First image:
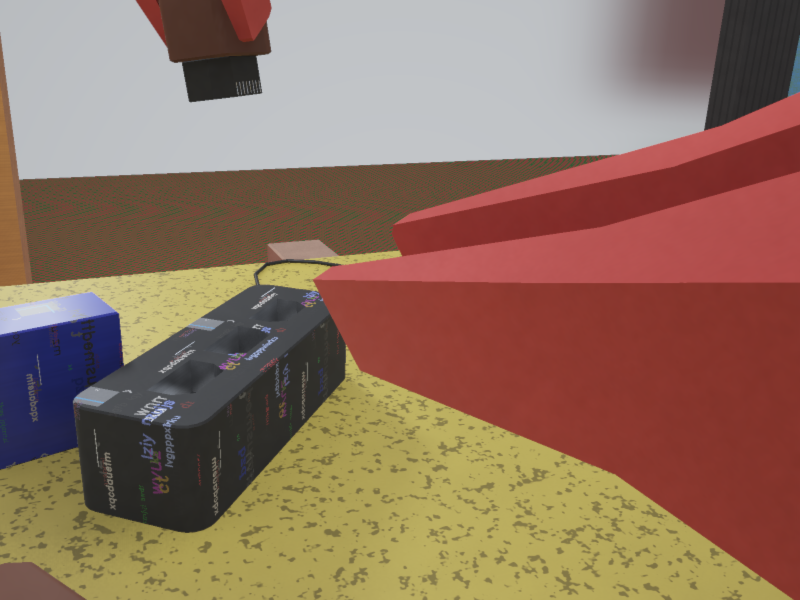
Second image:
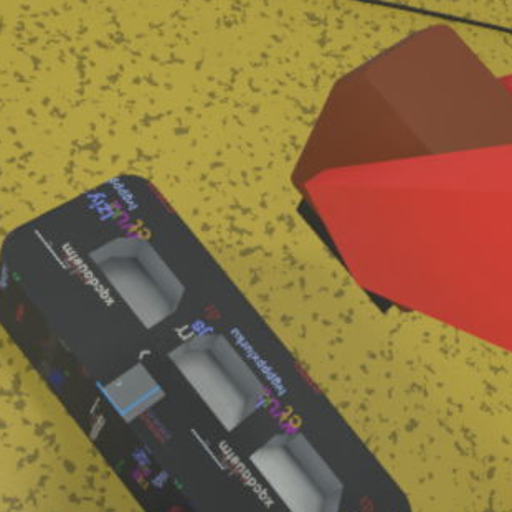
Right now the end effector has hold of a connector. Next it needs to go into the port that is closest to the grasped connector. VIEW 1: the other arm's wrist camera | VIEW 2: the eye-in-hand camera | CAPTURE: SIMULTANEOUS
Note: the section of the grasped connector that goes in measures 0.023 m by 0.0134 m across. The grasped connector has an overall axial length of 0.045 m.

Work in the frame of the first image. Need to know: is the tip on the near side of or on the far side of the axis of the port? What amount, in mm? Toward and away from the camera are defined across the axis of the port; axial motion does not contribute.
4 mm to the near side
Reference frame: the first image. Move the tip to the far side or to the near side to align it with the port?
Far side
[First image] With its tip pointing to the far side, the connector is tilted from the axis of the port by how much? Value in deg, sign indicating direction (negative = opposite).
-5.1
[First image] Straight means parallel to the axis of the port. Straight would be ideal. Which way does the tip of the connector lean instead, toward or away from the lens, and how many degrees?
Toward the lens, 5.1°
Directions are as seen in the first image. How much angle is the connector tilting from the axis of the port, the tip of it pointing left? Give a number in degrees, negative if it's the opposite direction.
-7.7
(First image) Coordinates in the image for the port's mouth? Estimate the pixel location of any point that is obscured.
[239, 340]
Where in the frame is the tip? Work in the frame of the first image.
[229, 97]
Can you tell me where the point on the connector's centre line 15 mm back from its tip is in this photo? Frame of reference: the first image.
[220, 44]
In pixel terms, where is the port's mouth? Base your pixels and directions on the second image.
[220, 375]
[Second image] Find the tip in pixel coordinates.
[367, 240]
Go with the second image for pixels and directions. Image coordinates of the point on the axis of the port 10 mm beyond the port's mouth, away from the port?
[232, 362]
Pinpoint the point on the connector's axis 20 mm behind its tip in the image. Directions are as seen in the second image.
[403, 192]
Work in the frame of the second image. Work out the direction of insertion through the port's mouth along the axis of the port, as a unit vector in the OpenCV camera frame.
[-0.44, 0.47, 0.76]
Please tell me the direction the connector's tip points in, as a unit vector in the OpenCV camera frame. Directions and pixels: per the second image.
[-0.32, 0.41, 0.86]
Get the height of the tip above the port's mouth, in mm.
80
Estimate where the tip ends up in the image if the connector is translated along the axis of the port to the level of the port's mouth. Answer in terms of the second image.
[236, 384]
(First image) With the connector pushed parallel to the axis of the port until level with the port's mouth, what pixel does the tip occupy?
[238, 346]
